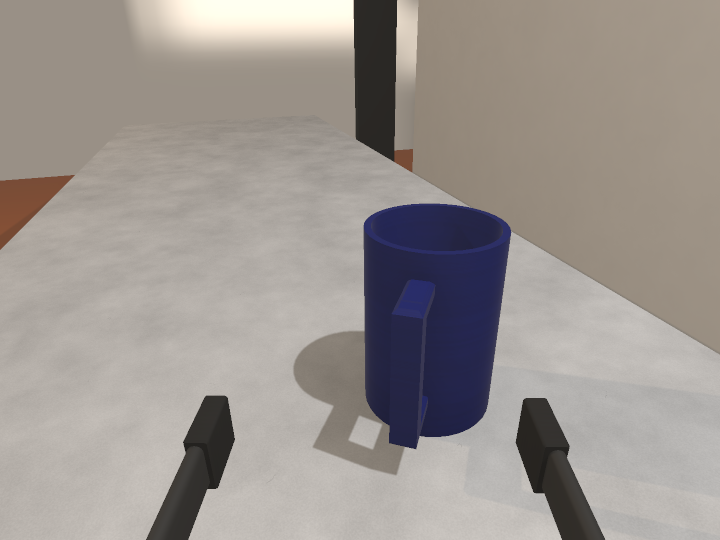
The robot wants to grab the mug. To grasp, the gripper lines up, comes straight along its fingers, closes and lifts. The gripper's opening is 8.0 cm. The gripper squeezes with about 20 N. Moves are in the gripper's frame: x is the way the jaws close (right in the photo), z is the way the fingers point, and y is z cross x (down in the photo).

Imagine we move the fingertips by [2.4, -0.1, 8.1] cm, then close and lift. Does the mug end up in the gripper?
Yes.

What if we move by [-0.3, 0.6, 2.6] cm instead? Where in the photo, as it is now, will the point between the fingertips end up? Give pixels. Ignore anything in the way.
[364, 378]

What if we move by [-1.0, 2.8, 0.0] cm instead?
[341, 489]

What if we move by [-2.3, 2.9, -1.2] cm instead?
[294, 527]
